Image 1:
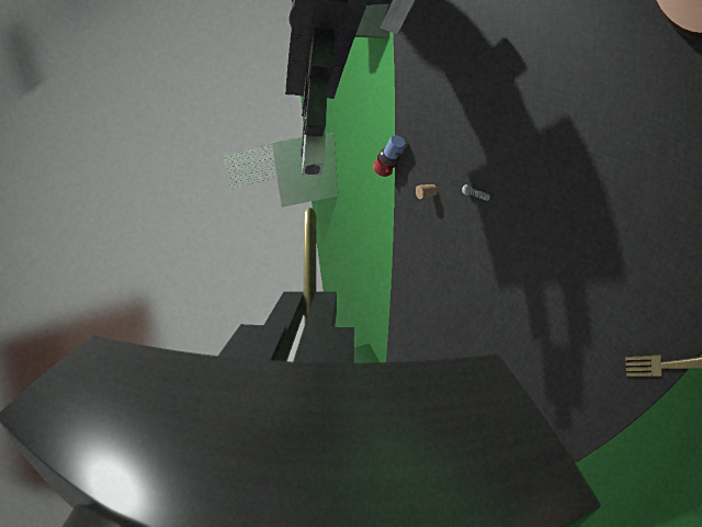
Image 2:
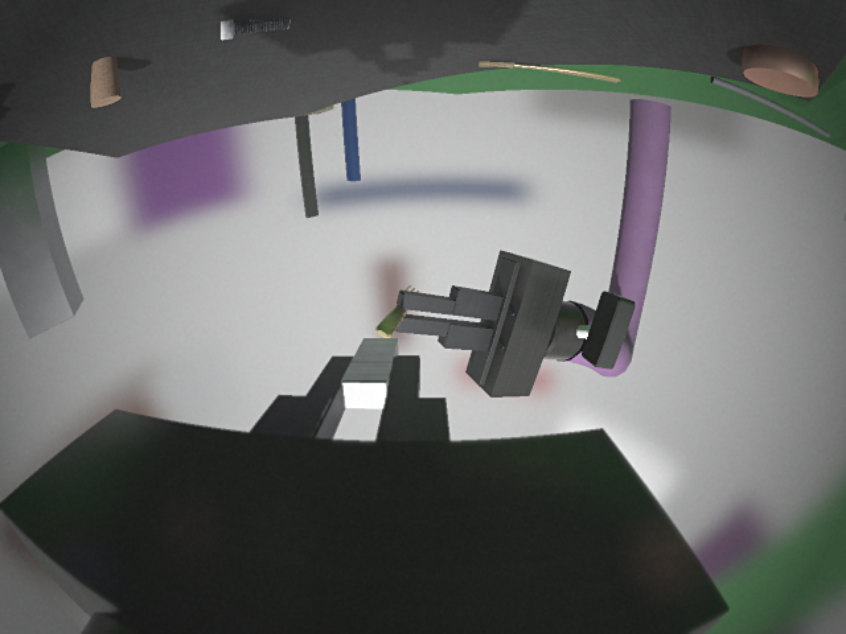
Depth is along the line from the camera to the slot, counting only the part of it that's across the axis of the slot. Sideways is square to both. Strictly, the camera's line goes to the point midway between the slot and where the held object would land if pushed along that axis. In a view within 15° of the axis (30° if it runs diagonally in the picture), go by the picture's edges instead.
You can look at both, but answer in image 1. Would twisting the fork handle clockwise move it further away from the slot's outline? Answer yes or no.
No

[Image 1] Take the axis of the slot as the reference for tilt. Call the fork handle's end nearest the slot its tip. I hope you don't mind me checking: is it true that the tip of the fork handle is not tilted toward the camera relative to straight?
Yes

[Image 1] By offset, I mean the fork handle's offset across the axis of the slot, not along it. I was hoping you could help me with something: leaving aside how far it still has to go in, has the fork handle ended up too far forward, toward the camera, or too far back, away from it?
back

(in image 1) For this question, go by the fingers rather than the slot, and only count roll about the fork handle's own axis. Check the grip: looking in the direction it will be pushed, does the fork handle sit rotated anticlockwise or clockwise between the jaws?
It sits rotated anticlockwise between the jaws.

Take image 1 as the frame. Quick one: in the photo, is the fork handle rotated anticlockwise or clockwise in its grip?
It's rotated anticlockwise in its grip.
